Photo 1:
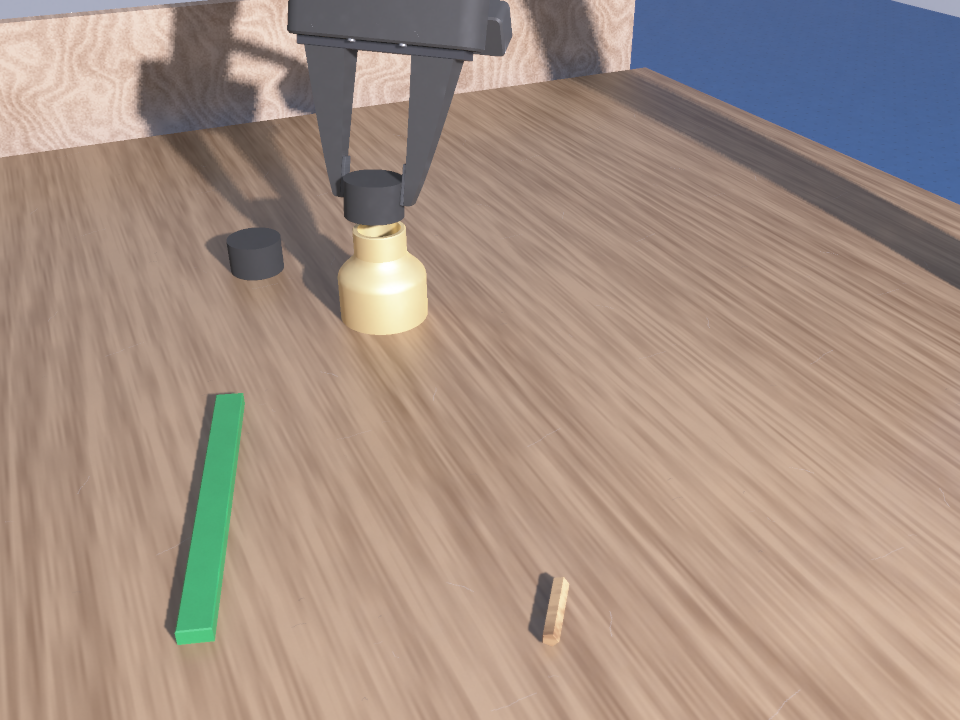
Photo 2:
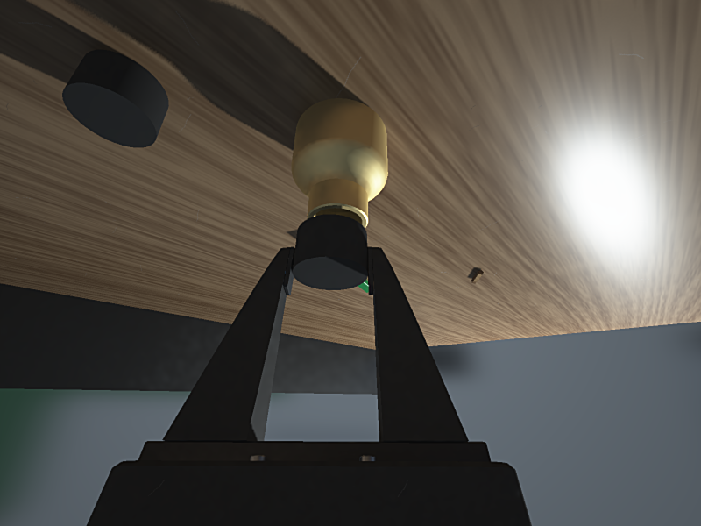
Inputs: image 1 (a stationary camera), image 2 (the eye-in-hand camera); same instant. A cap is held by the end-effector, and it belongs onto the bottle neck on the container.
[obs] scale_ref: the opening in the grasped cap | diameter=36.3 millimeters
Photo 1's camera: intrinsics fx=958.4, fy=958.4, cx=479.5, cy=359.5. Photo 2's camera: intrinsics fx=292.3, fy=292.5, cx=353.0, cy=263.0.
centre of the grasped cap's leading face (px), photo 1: [374, 215]
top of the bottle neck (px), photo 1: [379, 227]
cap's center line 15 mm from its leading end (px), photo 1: [374, 193]
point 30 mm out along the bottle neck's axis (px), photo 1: [376, 185]
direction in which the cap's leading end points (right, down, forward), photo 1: [-0.04, 0.89, 0.46]
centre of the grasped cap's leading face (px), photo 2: [332, 235]
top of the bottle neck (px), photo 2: [337, 222]
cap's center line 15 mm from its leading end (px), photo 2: [331, 258]
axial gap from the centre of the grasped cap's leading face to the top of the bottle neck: 9 mm
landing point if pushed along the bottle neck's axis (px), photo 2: [333, 222]
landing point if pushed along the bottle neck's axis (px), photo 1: [375, 227]
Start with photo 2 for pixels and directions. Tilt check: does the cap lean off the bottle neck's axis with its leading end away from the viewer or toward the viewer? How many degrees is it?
5° away
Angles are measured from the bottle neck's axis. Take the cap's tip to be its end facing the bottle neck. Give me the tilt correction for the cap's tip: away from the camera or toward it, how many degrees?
Toward the camera, 5°
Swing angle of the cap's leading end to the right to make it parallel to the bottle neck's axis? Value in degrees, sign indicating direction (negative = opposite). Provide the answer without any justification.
+1
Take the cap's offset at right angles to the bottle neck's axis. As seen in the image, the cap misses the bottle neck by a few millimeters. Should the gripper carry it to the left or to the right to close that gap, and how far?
To the right, 3 mm
